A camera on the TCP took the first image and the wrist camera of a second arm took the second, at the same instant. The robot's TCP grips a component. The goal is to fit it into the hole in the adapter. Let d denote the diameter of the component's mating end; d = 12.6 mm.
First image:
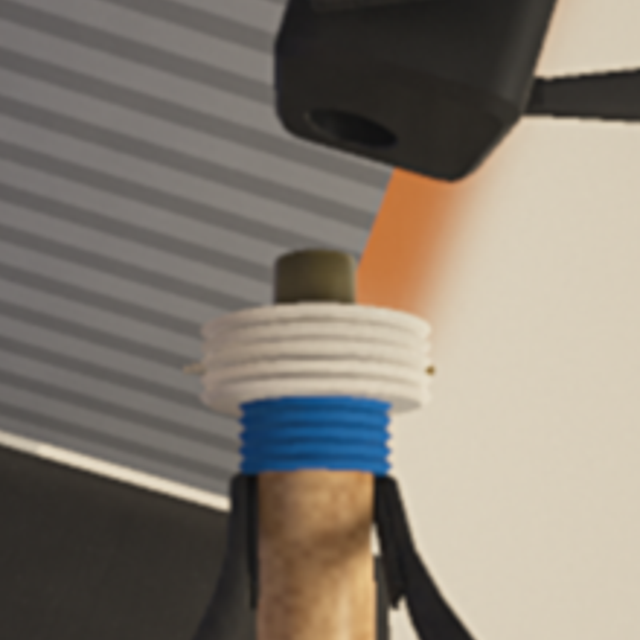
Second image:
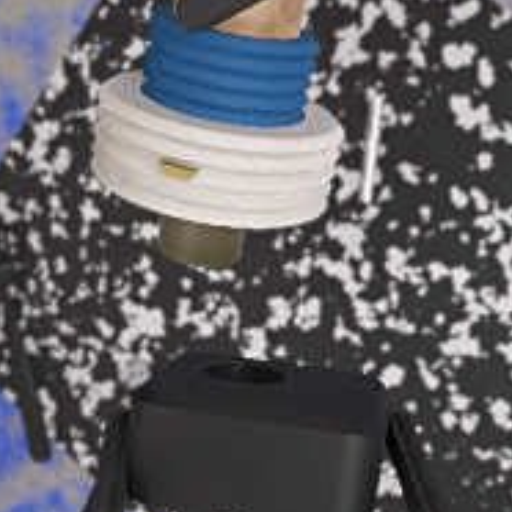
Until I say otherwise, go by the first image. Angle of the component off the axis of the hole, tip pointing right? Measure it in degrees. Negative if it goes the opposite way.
-17
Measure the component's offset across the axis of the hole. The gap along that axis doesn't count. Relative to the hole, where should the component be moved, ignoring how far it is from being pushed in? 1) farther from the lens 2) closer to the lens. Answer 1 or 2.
2
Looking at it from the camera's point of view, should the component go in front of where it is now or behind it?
front
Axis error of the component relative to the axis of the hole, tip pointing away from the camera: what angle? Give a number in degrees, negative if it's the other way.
9
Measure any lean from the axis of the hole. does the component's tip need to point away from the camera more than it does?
no
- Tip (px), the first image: [314, 261]
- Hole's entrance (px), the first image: [352, 130]
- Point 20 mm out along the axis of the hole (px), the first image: [309, 268]
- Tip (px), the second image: [198, 250]
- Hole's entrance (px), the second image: [244, 371]
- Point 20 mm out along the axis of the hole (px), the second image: [257, 239]
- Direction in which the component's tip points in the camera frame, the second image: [-0.16, 0.83, 0.53]
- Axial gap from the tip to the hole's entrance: 17.5 mm
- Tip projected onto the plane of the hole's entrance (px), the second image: [188, 364]
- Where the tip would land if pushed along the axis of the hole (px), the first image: [349, 149]
